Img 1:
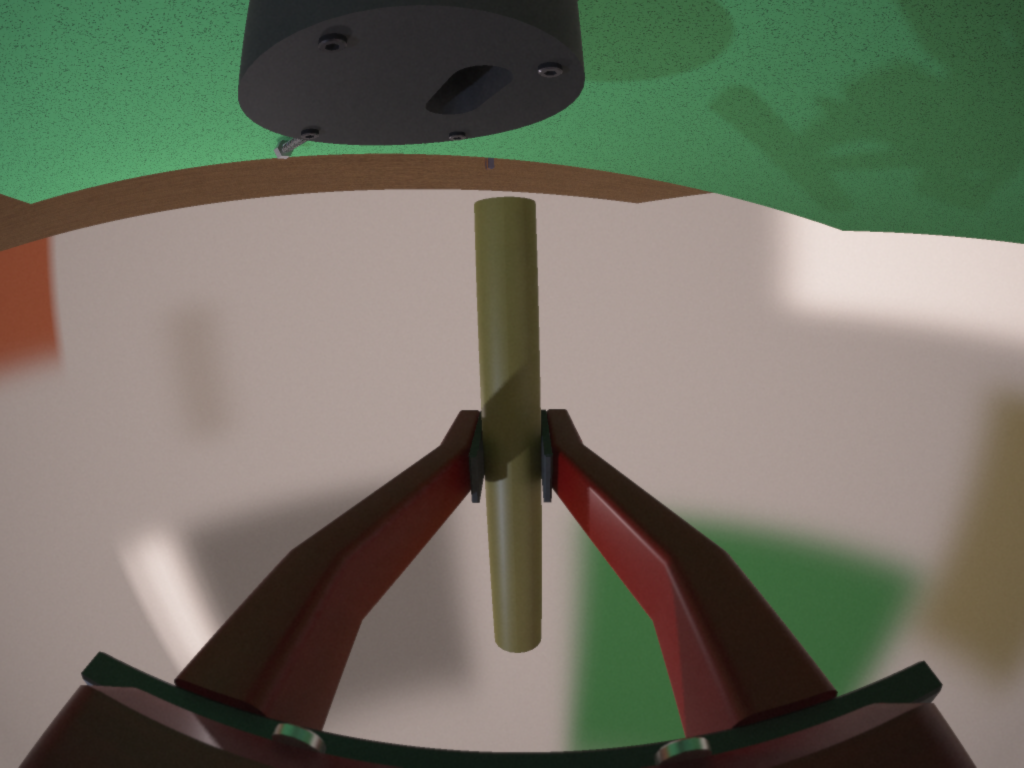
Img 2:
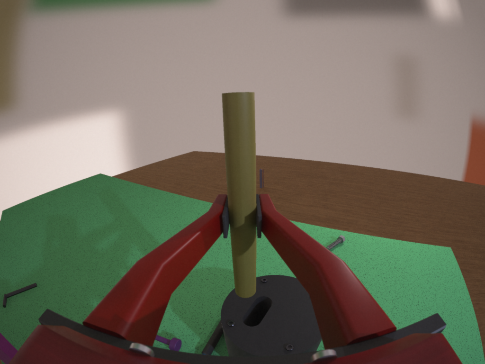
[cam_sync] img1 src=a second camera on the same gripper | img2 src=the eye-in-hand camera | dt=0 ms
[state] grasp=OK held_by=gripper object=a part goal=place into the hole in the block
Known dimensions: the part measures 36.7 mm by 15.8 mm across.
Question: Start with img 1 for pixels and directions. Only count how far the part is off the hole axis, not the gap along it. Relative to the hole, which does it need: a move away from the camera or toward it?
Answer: toward

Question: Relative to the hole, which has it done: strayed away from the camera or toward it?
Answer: away

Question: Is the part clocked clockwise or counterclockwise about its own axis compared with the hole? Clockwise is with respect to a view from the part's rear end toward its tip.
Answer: counterclockwise
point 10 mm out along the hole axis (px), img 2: [257, 303]

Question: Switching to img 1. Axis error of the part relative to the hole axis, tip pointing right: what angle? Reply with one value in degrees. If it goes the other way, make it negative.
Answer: 1
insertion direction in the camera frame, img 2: [0.04, 0.95, 0.32]
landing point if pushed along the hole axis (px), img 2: [247, 306]
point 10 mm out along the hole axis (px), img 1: [467, 124]
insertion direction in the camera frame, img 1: [-0.04, -0.97, -0.24]
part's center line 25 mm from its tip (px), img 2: [244, 257]
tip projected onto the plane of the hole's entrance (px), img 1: [501, 97]
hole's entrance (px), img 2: [257, 310]

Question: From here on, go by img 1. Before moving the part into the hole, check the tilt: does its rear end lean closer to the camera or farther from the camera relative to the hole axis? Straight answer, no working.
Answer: closer
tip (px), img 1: [506, 210]

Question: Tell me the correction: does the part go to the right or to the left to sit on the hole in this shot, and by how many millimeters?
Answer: To the left, 10 millimeters

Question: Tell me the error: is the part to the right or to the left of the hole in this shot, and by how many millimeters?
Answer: To the right, 10 millimeters
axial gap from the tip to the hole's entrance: 35 mm
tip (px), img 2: [245, 280]
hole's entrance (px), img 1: [466, 92]
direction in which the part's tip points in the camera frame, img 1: [-0.03, -0.98, -0.19]
